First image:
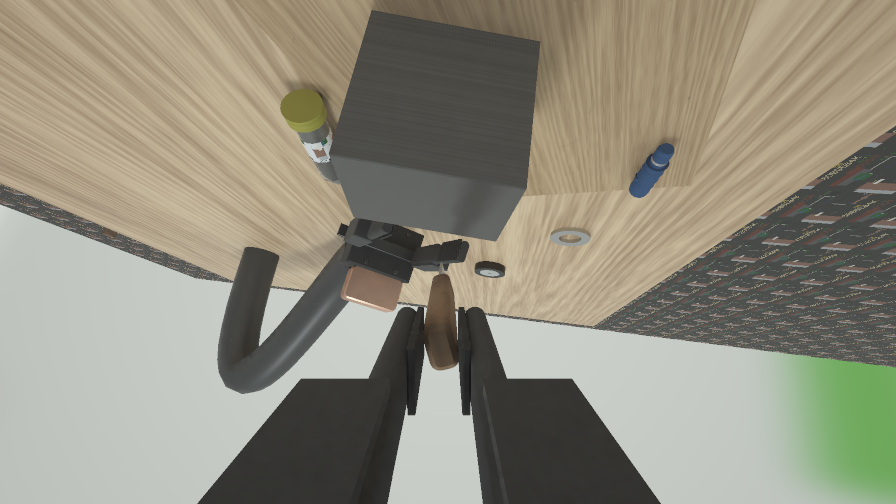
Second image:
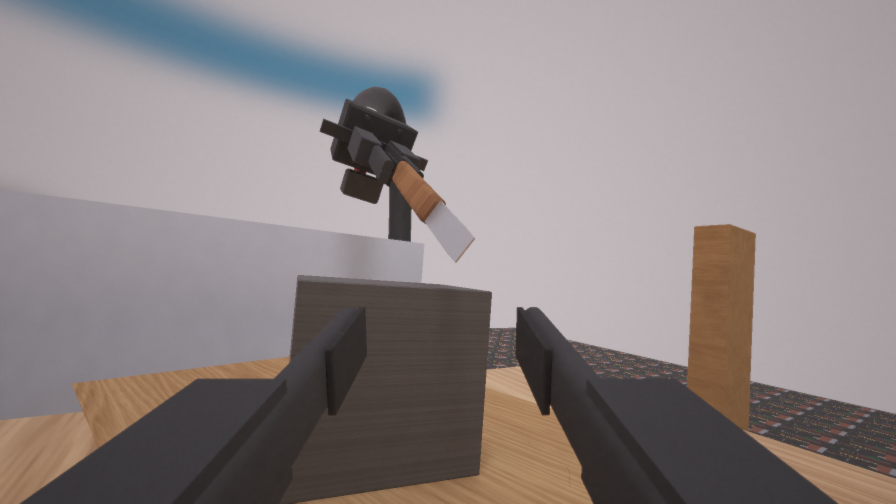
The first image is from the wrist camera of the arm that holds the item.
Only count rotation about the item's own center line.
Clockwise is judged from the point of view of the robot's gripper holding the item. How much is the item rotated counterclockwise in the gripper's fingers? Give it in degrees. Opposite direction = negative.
15
